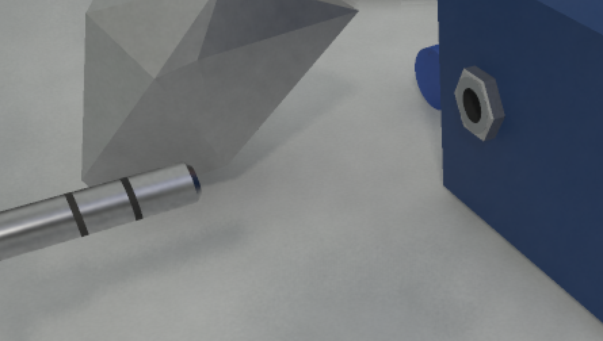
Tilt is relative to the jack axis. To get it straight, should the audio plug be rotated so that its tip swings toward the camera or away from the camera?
Away from the camera
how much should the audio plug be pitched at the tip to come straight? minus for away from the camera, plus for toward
-2.5°
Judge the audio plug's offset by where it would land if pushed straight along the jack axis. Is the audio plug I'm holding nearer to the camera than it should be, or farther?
It's nearer than it should be.
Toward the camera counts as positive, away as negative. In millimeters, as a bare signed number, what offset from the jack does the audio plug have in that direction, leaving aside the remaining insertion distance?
17
